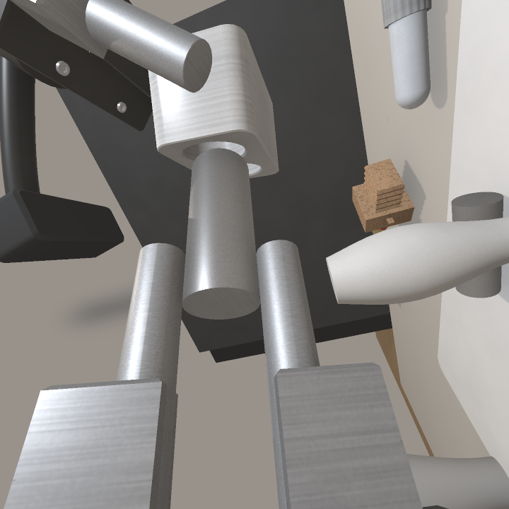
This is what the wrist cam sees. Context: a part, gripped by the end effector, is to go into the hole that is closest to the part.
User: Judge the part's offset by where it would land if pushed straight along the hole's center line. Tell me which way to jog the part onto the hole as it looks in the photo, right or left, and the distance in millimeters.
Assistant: Left, 2 millimeters
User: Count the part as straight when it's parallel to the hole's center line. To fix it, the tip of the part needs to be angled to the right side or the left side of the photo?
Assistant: It needs to be angled to the left side.
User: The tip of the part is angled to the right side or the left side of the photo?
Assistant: It is angled to the right side.
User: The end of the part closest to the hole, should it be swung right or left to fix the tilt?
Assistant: It should be swung left.
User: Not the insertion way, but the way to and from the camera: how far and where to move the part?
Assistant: 2 mm closer to the camera
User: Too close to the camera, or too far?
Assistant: Too far.
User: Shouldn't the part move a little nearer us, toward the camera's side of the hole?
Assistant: Yes
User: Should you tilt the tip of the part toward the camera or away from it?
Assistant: toward
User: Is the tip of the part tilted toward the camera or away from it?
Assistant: away
